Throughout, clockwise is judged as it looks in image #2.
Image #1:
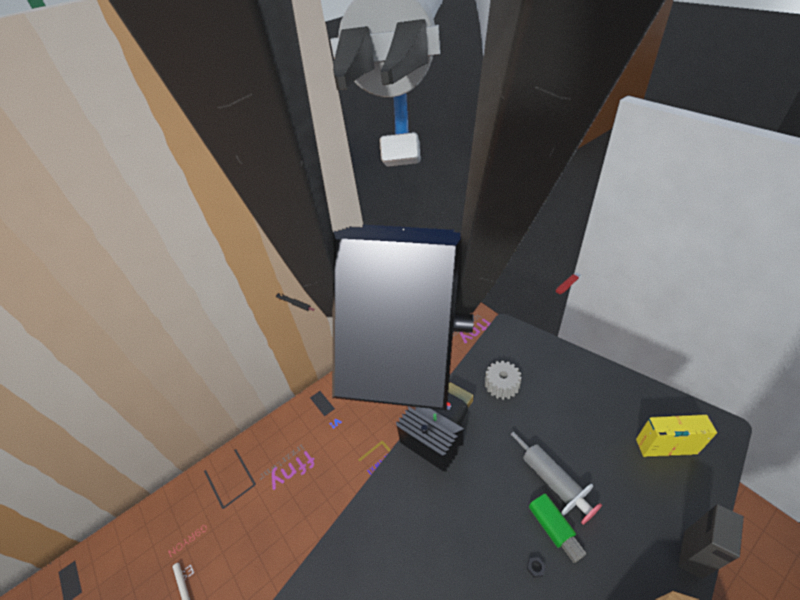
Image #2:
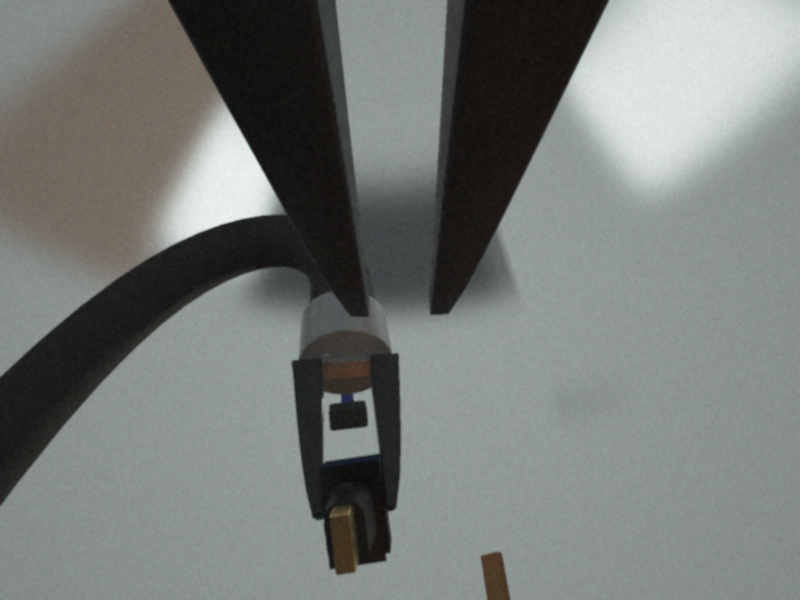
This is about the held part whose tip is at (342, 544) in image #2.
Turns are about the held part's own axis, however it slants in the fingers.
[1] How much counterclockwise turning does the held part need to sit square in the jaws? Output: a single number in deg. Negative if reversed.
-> -4
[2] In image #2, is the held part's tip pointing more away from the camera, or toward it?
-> toward
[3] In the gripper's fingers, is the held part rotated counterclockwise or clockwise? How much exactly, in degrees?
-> counterclockwise, 4 degrees
